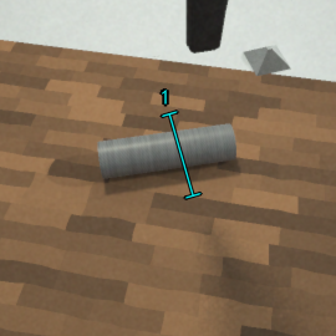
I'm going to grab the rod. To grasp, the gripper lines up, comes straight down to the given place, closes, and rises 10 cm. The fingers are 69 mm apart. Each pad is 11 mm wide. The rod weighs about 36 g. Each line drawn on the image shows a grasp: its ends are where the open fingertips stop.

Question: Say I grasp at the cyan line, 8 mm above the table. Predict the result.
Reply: It's held firmly, and lifts cleanly.
